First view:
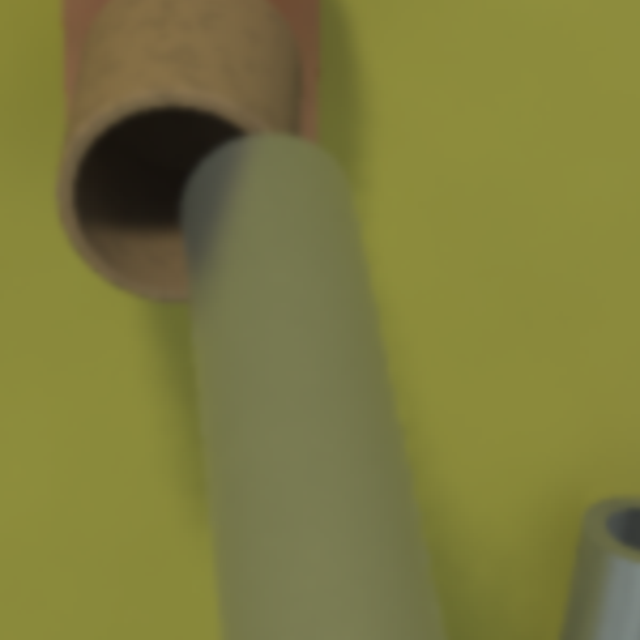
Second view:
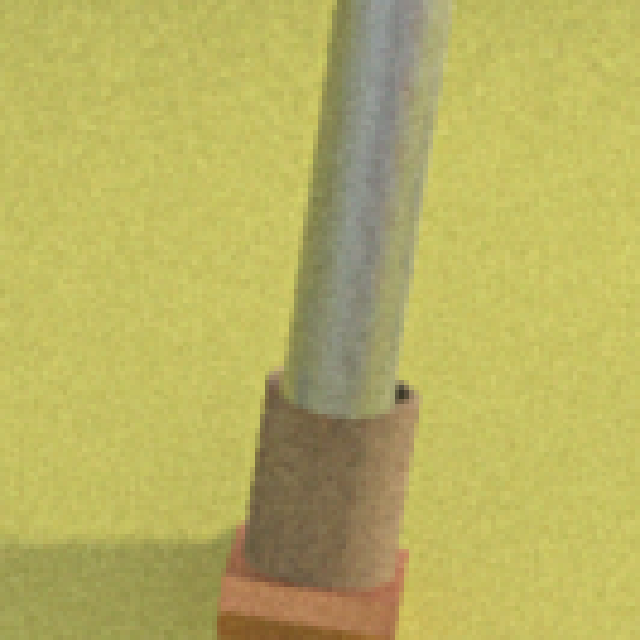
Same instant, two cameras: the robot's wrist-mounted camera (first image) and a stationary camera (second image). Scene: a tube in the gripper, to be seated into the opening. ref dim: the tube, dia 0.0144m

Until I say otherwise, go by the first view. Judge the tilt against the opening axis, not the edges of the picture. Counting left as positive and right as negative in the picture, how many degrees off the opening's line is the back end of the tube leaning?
-5°
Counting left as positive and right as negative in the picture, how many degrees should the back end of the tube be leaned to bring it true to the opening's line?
5°
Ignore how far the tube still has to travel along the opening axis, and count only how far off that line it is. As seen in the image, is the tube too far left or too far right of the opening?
Too far right
